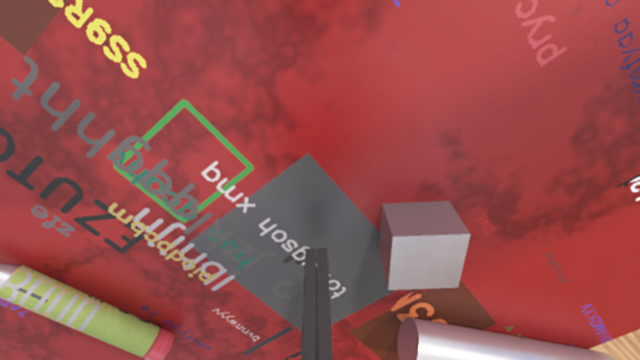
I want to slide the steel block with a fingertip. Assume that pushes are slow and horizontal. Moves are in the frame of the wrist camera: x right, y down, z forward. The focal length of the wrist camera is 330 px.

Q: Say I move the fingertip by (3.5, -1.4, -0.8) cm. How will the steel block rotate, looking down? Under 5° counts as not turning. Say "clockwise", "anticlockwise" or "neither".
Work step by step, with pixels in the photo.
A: The push goes from (316, 265) to (410, 232).
In the photo, it goes mostly right.
The center of mass is at (419, 244). Projected to the push's height, it's at (422, 251).
The push's line passes above the center of mass.
Pushing right, above the center of mass, turns it clockwise.
Answer: clockwise

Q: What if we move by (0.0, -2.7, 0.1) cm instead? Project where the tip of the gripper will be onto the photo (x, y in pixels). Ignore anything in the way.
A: (316, 198)

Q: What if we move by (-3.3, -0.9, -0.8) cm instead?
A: (230, 245)
